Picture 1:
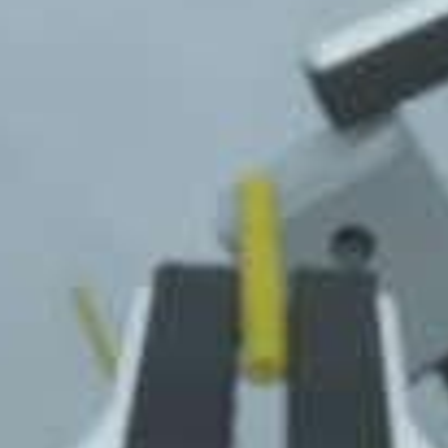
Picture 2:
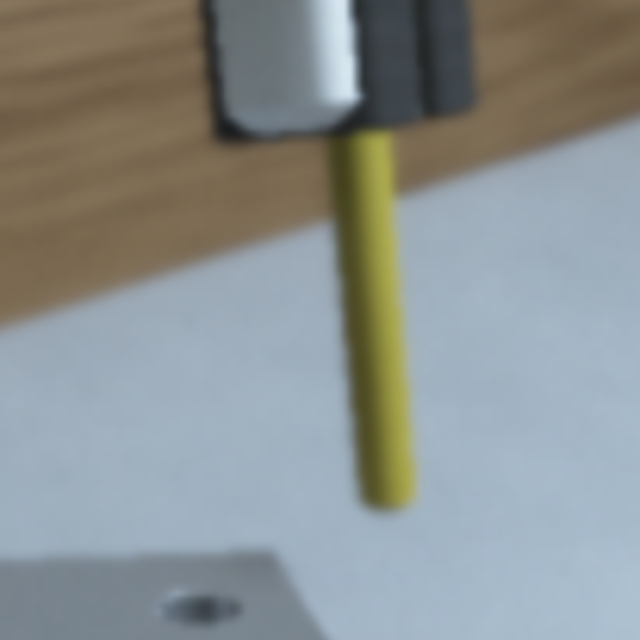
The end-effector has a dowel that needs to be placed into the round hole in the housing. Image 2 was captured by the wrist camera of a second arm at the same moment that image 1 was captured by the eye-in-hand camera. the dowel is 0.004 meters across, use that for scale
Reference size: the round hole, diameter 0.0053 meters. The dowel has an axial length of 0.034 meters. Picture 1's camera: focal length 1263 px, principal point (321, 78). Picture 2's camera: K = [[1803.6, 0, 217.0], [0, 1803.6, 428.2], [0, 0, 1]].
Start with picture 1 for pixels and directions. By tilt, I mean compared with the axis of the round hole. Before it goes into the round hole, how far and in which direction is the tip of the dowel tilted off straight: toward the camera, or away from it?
7.8° toward the camera
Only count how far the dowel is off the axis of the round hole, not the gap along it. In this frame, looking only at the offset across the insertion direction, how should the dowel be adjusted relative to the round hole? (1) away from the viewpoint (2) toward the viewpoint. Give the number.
1
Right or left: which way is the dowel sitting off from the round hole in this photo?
left
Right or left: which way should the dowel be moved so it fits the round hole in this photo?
right
